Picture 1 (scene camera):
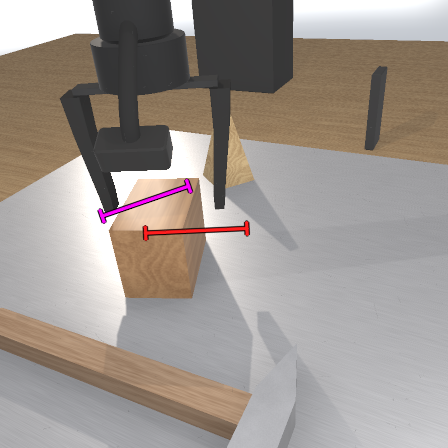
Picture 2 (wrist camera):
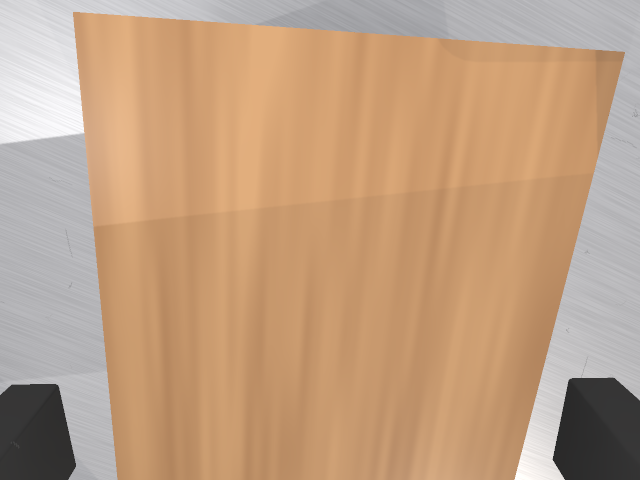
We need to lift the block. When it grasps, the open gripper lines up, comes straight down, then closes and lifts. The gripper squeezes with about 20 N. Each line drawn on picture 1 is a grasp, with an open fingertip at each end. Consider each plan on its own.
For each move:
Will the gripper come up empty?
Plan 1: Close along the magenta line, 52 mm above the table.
Yes
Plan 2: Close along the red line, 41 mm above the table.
Yes
